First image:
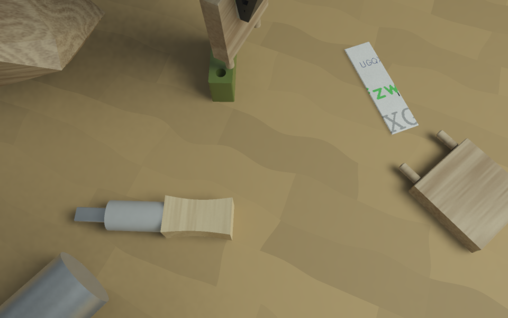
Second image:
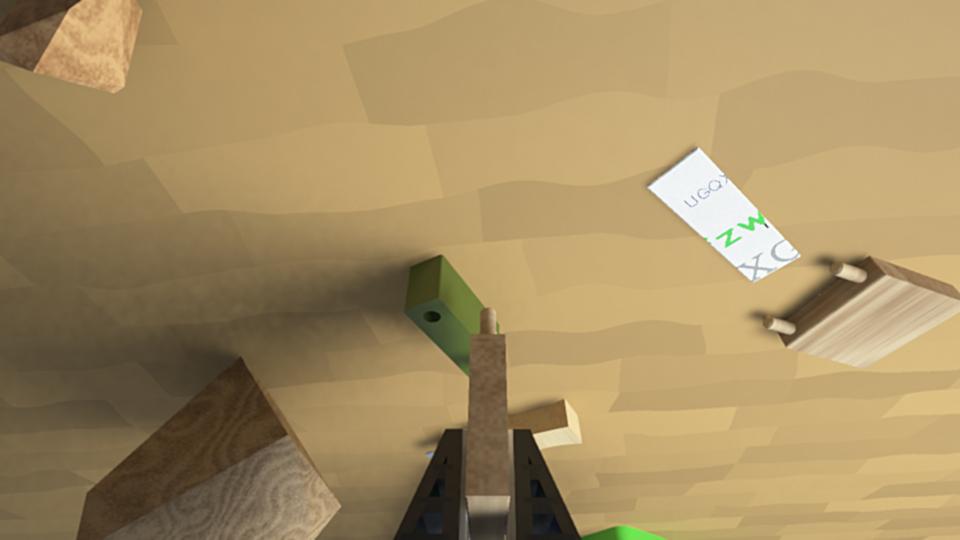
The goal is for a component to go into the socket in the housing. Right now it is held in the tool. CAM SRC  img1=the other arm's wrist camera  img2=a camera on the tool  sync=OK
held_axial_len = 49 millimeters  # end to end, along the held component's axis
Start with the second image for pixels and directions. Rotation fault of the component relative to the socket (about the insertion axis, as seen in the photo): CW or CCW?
CW
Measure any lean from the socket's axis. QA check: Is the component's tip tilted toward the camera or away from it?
The tip is tilted 3° toward the camera.
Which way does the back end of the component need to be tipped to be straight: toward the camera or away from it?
The back end needs to be tipped toward the camera.
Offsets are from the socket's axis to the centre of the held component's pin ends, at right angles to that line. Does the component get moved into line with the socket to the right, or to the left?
left
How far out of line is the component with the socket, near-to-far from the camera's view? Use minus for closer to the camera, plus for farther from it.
-5.7 mm
